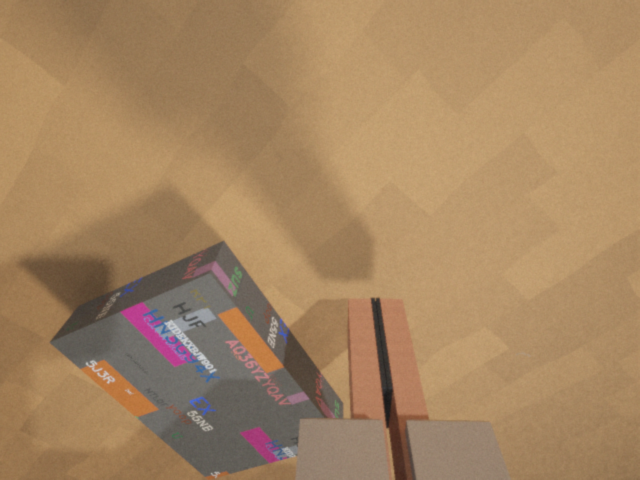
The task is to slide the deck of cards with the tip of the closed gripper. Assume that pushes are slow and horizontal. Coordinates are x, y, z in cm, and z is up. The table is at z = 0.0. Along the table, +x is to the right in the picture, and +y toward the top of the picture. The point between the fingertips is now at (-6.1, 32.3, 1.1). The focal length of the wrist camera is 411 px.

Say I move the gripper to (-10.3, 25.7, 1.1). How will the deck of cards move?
It slides, and turns clockwise by about 45° (seen from above).
